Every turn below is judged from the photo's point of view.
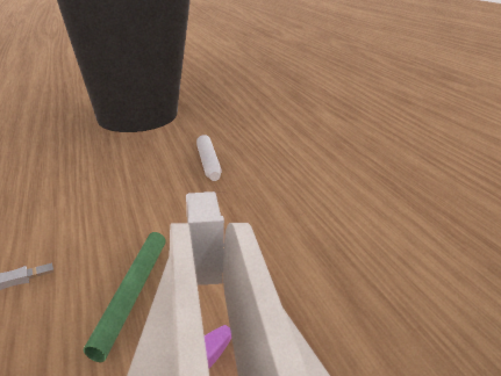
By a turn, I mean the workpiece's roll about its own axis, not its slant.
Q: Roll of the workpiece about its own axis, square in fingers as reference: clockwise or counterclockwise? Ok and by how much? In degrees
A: counterclockwise, 4 degrees
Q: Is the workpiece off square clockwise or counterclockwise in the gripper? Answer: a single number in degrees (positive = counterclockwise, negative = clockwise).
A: 4
